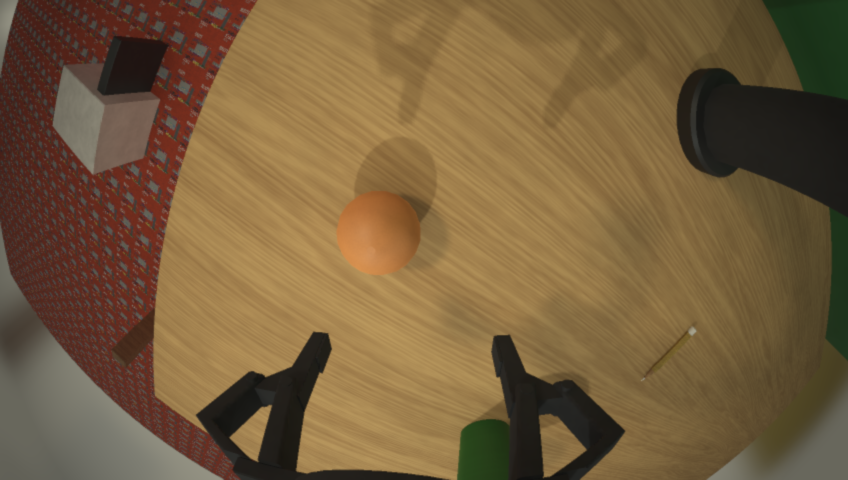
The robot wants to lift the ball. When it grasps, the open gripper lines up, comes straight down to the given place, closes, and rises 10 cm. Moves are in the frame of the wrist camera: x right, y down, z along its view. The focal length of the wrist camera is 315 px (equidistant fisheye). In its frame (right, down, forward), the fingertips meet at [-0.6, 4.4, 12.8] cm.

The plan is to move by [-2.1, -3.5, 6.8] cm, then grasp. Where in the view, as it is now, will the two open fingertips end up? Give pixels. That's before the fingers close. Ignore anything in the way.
[327, 254] and [436, 255]

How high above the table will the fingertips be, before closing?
2.7 cm

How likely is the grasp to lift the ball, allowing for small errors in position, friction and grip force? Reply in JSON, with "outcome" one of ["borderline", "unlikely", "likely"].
{"outcome": "borderline"}

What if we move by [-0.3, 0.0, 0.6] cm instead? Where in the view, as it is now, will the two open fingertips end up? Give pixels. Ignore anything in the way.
[327, 335] and [482, 339]

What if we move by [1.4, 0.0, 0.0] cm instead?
[361, 342] and [523, 341]
